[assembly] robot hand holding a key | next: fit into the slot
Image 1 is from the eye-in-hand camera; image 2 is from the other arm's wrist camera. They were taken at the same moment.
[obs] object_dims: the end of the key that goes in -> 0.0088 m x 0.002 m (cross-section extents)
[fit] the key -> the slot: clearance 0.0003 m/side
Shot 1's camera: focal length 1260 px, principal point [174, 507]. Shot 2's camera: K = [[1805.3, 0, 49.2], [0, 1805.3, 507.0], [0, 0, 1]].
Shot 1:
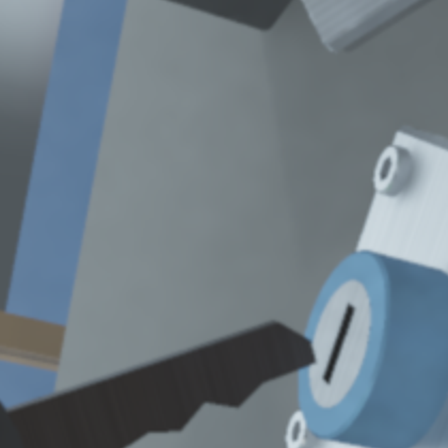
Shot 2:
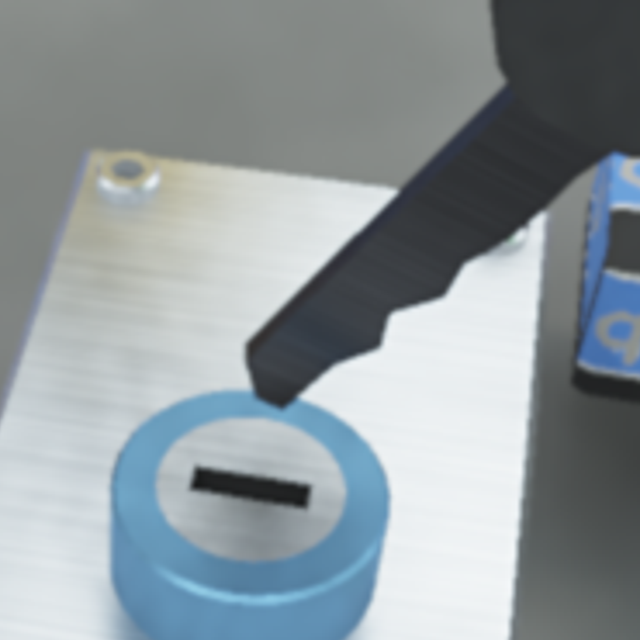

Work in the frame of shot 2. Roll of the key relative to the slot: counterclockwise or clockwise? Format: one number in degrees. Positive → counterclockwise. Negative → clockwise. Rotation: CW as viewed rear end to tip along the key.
10
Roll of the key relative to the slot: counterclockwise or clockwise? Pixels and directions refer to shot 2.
Counterclockwise
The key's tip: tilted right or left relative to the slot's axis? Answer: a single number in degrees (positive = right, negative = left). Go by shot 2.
-31
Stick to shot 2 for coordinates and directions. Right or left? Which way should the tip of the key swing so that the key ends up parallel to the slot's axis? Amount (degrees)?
Right, 31°
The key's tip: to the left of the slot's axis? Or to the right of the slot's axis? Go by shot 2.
Right
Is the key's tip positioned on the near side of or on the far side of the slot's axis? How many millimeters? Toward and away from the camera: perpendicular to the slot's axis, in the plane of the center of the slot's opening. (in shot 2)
Far side, 5 mm
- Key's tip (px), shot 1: [311, 350]
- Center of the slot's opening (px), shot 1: [338, 344]
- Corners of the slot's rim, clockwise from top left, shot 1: [348, 302], [356, 308], [329, 386], [322, 378]
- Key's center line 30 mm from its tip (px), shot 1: [52, 437]
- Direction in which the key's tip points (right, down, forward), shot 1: [0.94, -0.33, 0.13]
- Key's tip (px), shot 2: [269, 395]
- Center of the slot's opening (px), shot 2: [250, 487]
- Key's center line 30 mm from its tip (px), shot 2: [531, 149]
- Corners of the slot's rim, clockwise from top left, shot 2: [194, 465], [312, 484], [308, 510], [188, 490]
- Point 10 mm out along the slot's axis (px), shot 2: [259, 400]
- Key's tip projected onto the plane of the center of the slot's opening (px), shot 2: [264, 439]
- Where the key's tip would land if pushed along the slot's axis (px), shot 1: [353, 360]
